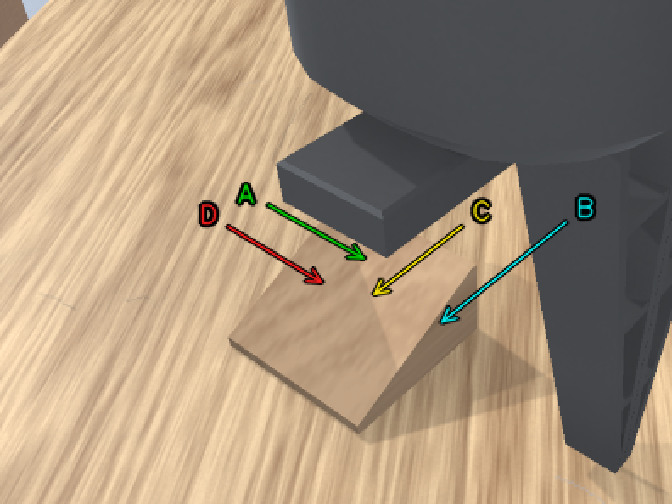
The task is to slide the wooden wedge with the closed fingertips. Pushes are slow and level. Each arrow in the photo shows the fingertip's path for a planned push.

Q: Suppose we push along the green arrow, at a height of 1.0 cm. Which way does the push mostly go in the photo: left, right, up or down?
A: right

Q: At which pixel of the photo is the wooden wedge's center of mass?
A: [367, 303]

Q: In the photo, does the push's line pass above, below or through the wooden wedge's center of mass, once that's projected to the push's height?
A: Above it

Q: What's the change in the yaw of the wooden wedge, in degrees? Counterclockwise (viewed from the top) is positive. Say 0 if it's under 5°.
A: -12
